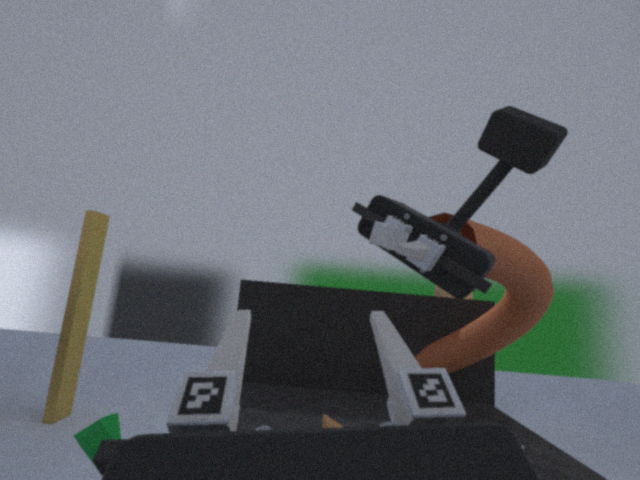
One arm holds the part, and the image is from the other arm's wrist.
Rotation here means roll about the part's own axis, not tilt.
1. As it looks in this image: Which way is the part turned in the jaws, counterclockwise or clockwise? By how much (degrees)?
16 degrees counterclockwise
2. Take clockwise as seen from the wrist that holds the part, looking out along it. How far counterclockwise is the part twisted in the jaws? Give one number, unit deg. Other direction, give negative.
-16
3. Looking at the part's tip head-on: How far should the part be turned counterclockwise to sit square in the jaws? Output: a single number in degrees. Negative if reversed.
-16
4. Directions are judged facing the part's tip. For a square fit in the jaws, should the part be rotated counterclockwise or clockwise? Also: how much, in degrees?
16 degrees clockwise
